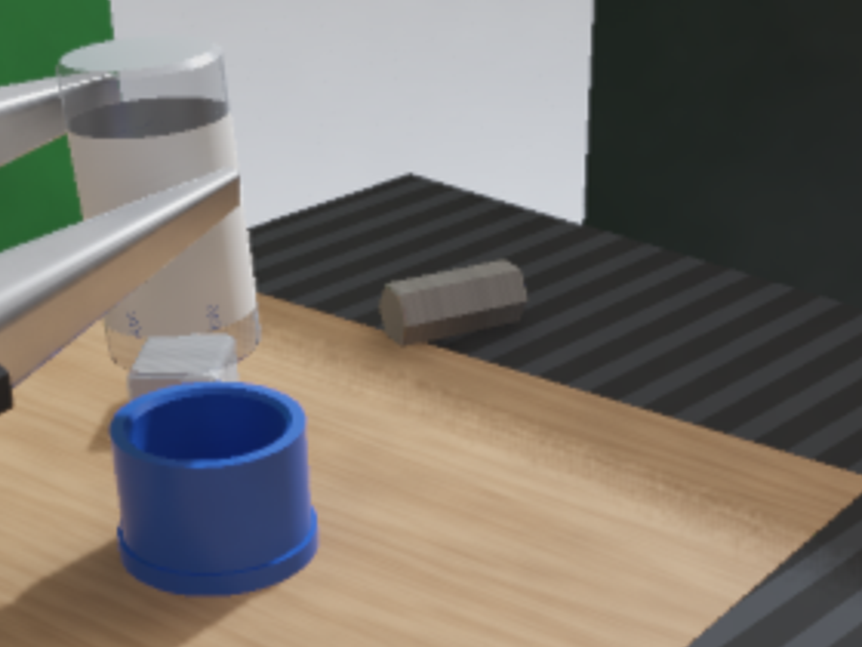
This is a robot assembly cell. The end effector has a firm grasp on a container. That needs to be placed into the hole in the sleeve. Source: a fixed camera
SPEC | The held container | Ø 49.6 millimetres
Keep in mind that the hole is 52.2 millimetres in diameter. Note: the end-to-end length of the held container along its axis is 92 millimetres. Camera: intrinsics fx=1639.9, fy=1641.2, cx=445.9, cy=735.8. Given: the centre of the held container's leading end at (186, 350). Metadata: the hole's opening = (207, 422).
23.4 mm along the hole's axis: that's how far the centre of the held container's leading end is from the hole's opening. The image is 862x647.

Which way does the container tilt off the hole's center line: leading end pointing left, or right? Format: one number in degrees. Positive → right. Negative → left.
3
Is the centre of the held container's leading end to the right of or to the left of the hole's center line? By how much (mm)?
5 mm left
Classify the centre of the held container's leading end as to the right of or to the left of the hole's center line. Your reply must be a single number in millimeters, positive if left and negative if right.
5
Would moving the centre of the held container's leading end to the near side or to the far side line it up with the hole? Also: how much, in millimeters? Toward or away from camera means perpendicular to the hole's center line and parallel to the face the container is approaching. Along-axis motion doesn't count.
Can't tell exactly from this view: somewhere between 11 mm to the near side and 0 mm. I'd look again from closer, or from another side.
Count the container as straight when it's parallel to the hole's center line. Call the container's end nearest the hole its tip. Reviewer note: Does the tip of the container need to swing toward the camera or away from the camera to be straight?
The tip needs to swing 3° away from the camera.
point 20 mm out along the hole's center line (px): (202, 366)
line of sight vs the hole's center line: 65°
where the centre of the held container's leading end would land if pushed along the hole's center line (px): (193, 416)
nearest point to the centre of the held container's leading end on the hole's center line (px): (201, 356)
